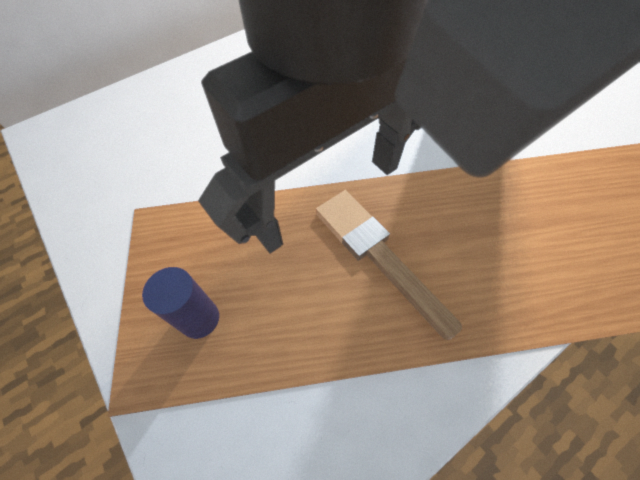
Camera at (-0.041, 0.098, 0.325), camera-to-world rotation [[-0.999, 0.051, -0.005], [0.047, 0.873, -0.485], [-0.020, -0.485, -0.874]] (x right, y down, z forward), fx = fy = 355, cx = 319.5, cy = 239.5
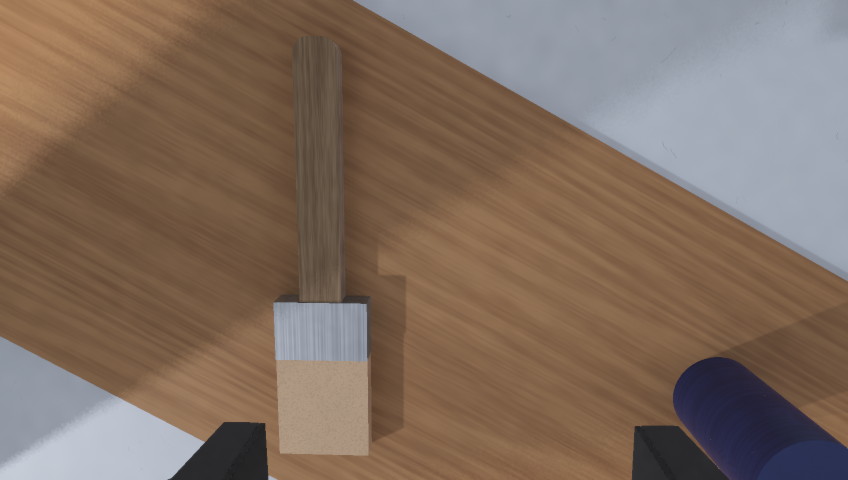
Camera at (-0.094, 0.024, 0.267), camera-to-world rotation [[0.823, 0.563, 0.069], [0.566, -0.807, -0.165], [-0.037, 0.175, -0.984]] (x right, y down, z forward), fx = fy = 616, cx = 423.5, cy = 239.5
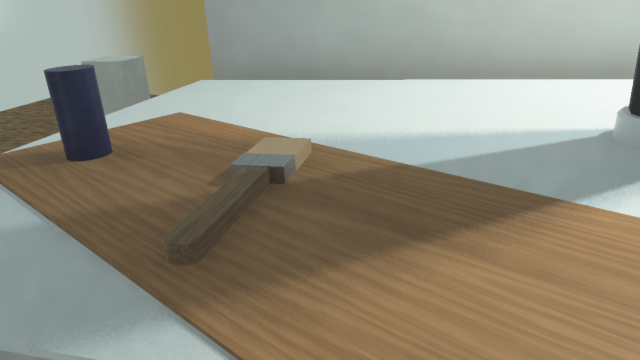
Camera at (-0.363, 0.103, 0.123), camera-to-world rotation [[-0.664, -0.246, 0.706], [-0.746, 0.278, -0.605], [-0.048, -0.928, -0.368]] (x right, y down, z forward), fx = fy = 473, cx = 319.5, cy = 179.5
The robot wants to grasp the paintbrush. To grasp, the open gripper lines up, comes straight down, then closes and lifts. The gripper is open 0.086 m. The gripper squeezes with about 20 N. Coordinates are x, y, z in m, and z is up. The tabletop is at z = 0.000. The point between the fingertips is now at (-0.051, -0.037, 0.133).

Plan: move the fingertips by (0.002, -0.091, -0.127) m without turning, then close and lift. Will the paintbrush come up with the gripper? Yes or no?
No
